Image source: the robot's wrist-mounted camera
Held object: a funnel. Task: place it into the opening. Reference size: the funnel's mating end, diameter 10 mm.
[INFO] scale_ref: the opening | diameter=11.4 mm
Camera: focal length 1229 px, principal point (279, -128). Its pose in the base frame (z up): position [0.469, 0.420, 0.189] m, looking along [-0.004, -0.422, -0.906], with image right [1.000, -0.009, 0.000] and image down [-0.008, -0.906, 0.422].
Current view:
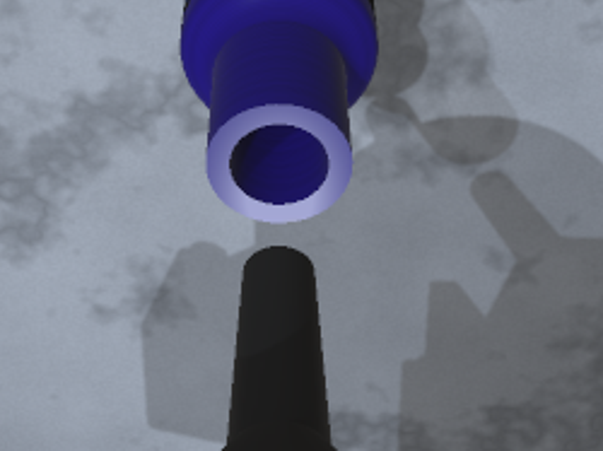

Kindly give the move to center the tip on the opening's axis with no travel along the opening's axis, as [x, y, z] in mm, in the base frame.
[0.1, 7.3, 0.0]
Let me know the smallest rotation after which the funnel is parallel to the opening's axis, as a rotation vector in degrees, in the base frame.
[0, 0, 0]
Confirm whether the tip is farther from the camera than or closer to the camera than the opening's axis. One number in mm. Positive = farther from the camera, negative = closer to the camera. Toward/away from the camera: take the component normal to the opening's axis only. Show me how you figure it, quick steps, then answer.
Tip at (278, 273), opening at (279, 165)
Gap along the axis ≈ 9.6 mm
Pushed straight in, it lands at (278, 215)
Its miss has a component of 50.0 px farther from the camera
Scale that way ≈ 6.89 px/mm
Offset = 50.0 / 6.89 = 7.3 mm
Answer: +7.3
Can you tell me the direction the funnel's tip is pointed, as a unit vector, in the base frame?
[0.00, 0.00, -1.00]
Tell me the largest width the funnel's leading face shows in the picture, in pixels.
72 px
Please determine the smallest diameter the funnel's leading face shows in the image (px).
55 px
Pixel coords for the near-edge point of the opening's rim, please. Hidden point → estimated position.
(279, 124)
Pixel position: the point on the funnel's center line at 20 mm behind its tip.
(279, 425)
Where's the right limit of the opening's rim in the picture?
(329, 165)
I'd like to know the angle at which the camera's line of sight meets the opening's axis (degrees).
38°
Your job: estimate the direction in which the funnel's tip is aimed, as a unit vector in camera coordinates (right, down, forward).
[0.00, -0.42, 0.91]
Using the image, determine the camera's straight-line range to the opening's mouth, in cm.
14.5 cm
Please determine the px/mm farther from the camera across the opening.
7.0
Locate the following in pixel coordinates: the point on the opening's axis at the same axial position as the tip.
(279, 221)
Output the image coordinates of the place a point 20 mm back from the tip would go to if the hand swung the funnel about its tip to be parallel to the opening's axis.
(278, 424)
